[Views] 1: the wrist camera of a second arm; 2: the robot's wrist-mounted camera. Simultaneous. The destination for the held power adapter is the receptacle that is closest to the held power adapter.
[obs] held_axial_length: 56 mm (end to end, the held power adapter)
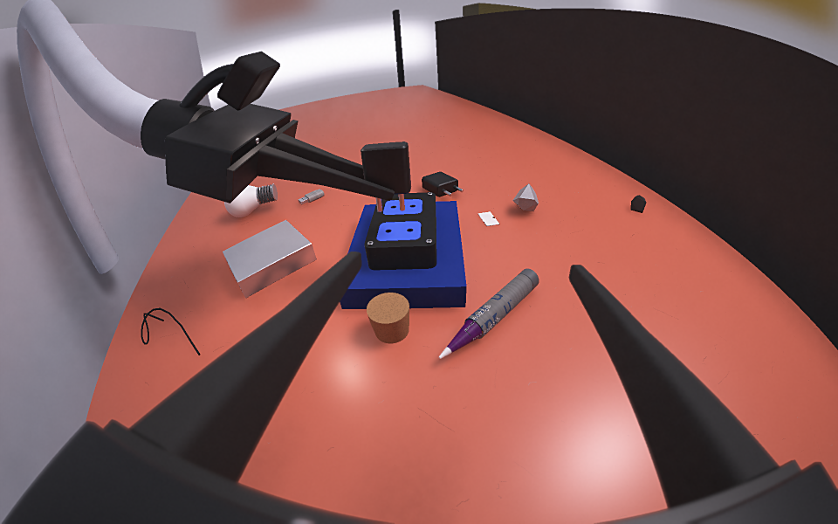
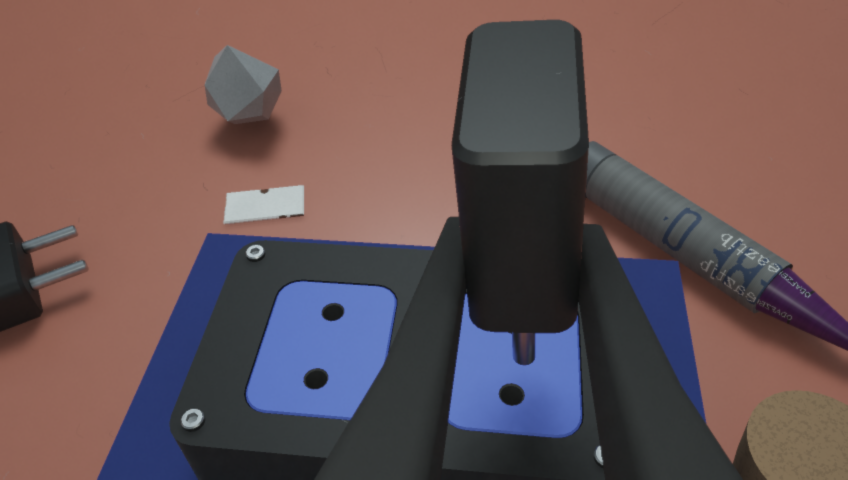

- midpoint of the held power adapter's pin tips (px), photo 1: (391, 210)
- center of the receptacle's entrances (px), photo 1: (399, 230)
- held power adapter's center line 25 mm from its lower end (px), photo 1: (388, 182)
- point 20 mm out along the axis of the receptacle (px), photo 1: (396, 210)
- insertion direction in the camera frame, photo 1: [0.06, 0.78, 0.63]
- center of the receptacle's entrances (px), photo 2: (512, 358)
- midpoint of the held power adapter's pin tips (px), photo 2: (524, 318)
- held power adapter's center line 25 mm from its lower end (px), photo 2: (523, 230)
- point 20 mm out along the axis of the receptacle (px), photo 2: (518, 302)
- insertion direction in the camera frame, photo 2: [0.03, 0.69, 0.72]
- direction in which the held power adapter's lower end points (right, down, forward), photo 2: [0.11, 0.70, 0.71]
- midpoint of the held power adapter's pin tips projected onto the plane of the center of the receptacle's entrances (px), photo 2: (518, 375)
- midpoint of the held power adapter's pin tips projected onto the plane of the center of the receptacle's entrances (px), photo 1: (393, 231)
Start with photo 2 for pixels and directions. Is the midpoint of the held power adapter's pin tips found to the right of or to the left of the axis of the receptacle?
right
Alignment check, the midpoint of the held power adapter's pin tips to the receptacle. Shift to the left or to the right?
left
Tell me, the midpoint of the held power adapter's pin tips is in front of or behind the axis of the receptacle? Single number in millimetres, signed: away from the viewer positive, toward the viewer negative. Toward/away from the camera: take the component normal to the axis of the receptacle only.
-4
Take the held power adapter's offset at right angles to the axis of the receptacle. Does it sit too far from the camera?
No.
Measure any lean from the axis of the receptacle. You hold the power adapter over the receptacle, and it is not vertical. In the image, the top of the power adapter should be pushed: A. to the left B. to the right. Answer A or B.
B
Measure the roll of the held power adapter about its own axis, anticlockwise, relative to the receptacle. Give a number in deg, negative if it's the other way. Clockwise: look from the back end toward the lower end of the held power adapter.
0.0
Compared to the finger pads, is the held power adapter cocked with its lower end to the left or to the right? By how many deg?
4.4° right
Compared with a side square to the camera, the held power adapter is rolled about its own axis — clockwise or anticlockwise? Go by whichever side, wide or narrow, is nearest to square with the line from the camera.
clockwise
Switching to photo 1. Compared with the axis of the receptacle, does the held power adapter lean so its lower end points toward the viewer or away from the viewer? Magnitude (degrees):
4.3° toward
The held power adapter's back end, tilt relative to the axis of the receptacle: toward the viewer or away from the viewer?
away
